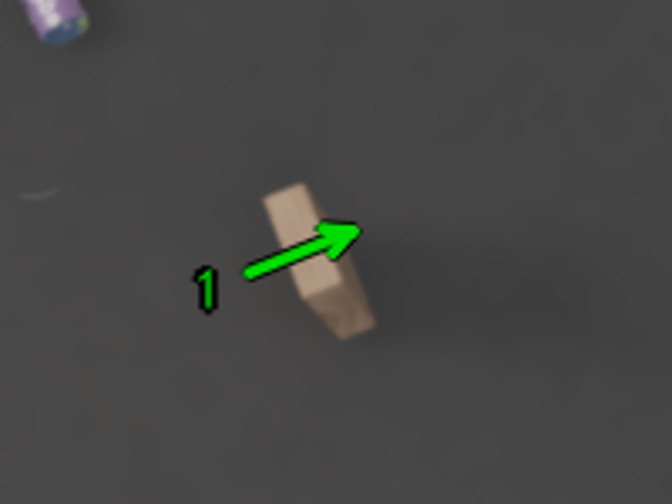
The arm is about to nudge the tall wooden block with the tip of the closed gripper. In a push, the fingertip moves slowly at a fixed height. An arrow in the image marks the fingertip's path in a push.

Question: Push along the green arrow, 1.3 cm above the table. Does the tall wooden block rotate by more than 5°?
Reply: Yes.
